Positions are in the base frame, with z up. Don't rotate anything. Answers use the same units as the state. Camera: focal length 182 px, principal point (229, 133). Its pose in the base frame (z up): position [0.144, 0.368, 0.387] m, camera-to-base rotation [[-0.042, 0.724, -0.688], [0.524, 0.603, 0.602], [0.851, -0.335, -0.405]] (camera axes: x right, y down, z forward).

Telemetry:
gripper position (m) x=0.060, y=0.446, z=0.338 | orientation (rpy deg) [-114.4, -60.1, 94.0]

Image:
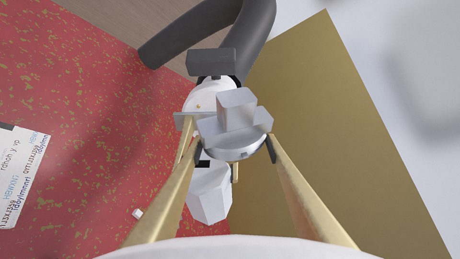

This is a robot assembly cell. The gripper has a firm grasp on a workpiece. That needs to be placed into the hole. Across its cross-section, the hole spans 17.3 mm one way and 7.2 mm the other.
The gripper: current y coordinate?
0.446 m
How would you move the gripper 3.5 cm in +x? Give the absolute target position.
x=0.095, y=0.446, z=0.338
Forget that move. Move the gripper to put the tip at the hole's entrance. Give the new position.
x=0.061, y=0.435, z=0.313
